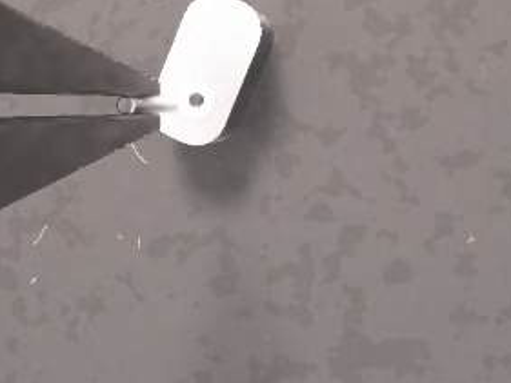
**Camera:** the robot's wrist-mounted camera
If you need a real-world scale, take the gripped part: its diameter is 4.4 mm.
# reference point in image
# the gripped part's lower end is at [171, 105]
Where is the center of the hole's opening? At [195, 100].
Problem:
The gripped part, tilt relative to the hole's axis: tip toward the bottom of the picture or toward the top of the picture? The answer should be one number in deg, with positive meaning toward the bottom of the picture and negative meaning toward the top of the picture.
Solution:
0
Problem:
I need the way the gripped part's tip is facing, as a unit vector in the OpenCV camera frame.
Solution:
[0.29, 0.00, 0.96]
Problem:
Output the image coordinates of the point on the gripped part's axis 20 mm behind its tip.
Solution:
[147, 105]
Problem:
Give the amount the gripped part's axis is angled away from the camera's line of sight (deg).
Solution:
17°
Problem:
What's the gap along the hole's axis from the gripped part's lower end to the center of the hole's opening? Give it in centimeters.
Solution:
2.73 cm
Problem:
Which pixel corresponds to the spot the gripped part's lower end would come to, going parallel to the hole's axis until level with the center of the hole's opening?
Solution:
[197, 105]
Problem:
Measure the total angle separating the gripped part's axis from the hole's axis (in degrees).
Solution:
0°
